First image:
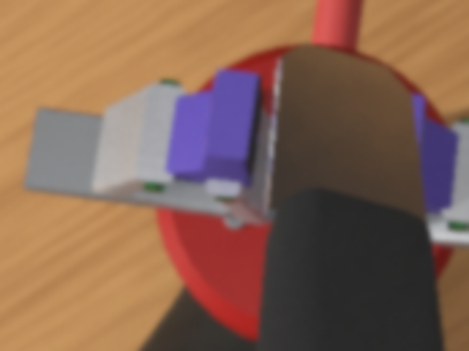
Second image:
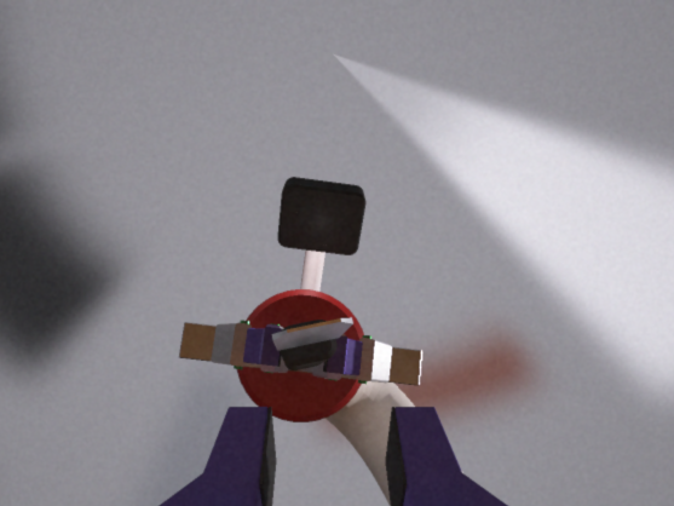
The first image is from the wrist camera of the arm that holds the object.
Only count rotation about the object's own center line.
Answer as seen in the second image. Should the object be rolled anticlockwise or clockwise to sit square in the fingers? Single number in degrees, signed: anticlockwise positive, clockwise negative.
-19
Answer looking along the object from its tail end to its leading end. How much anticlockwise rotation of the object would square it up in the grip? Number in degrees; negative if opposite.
19
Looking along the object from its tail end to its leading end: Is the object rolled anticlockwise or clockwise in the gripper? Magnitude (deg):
clockwise, 19°
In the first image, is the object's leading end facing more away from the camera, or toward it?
away
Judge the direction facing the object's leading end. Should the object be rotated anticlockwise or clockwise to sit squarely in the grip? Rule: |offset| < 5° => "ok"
clockwise
